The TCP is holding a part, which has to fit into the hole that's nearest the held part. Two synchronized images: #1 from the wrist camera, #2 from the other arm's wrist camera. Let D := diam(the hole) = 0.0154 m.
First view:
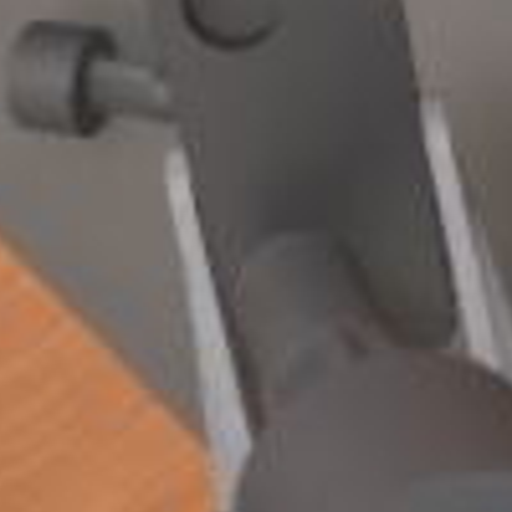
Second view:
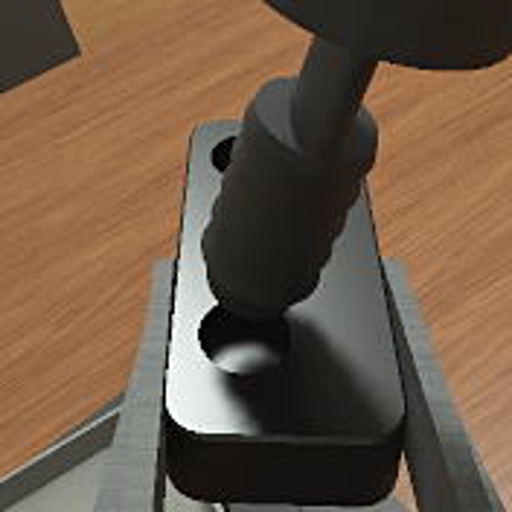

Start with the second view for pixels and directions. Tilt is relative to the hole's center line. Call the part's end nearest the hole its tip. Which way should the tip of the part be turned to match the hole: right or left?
Right

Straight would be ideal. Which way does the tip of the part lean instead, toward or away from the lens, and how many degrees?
Away from the lens, 3°

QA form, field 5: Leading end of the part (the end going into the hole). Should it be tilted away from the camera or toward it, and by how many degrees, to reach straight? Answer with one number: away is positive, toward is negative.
-3°

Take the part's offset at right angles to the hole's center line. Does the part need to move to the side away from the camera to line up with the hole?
No
